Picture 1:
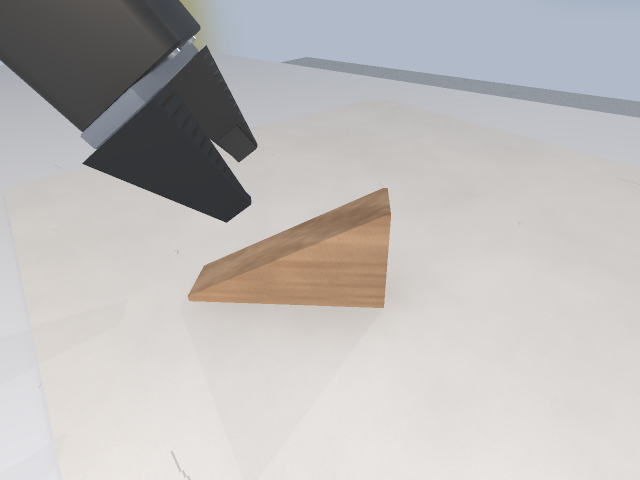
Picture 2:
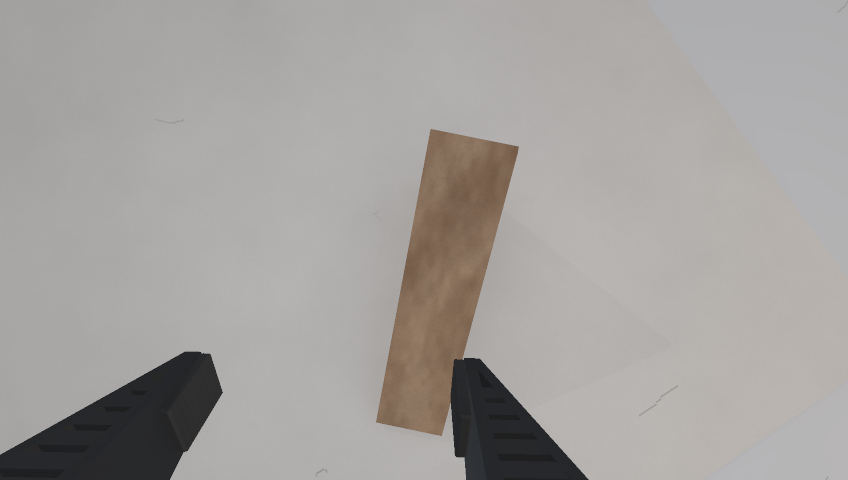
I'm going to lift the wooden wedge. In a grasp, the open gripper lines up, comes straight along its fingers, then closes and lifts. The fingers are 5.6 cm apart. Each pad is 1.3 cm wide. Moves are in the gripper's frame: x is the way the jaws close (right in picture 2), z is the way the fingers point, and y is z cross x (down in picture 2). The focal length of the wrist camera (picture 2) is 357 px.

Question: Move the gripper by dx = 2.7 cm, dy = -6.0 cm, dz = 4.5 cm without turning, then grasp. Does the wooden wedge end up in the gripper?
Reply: No

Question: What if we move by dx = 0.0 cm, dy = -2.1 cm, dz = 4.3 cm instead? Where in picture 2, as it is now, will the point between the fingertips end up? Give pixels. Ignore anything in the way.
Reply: [359, 221]

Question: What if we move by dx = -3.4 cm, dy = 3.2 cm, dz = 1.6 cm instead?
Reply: [248, 404]
